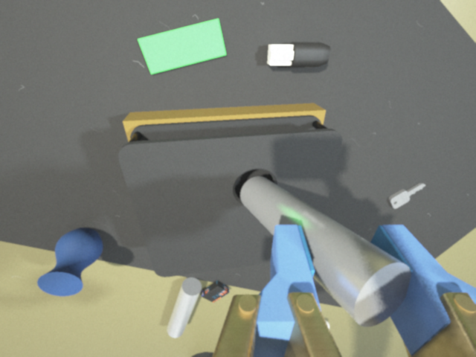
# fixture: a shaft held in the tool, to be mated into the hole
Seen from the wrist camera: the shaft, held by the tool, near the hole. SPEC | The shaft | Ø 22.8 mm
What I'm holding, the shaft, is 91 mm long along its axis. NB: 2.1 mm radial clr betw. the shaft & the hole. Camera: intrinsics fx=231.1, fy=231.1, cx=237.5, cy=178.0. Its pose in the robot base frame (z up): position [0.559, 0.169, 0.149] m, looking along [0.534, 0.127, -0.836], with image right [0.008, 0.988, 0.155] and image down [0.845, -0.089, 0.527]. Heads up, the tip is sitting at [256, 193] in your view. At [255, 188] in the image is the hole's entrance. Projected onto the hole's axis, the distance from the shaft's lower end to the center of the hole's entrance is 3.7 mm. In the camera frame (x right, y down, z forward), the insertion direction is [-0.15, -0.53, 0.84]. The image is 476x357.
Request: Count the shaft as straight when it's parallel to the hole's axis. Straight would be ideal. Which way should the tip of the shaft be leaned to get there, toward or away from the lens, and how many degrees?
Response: Toward the lens, 10°
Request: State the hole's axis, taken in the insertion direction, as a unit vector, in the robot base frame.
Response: [0.00, 0.00, -1.00]
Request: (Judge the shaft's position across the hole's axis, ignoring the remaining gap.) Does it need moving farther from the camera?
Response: No.
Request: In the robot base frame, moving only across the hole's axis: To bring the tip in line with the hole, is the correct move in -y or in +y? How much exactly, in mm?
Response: -y, 0.1 mm
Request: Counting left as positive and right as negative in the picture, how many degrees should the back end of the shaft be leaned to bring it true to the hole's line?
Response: 16°
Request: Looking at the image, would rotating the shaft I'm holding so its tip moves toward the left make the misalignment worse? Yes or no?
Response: Yes
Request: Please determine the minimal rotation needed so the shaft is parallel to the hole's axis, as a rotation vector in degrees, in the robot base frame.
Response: [12, 14, 0]
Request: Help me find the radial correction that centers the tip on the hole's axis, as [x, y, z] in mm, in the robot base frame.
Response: [-1.3, -0.1, 0.0]
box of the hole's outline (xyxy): [235, 170, 275, 204]
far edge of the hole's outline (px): [260, 202]
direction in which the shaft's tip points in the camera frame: [-0.35, -0.28, 0.90]
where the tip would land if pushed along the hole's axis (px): [255, 189]
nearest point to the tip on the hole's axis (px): [256, 191]
